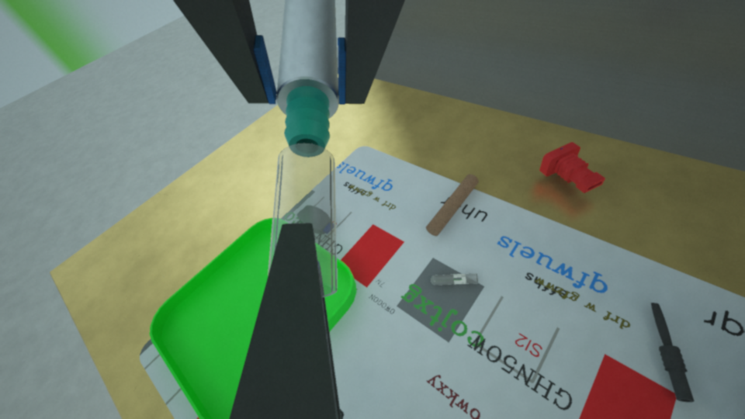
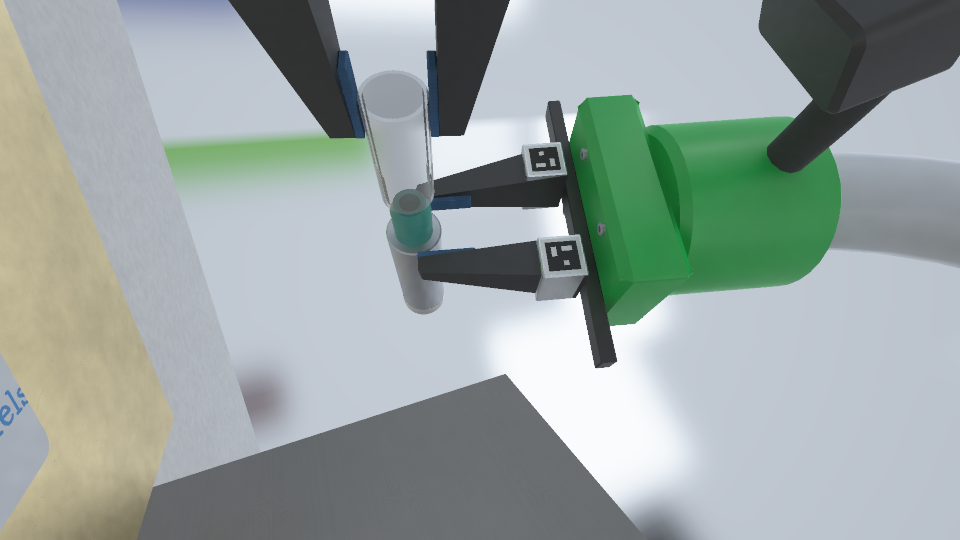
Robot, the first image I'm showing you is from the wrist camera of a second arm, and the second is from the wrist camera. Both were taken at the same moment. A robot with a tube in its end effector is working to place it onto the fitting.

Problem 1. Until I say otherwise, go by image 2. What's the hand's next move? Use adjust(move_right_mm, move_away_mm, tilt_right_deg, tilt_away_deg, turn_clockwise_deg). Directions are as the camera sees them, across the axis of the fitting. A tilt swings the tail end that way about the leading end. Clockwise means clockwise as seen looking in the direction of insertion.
adjust(-0.1, 0.0, 0, 0, 0)
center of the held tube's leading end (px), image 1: (306, 161)
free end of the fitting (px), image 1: (307, 146)
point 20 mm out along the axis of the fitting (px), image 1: (306, 196)
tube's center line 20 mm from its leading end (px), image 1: (305, 213)
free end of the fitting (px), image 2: (409, 202)
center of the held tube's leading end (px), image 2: (408, 192)
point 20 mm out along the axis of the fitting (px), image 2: (404, 168)
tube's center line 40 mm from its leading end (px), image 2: (394, 106)
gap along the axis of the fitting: 6 mm
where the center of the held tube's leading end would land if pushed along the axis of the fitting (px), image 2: (409, 202)
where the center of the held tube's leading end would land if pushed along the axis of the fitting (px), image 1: (307, 146)
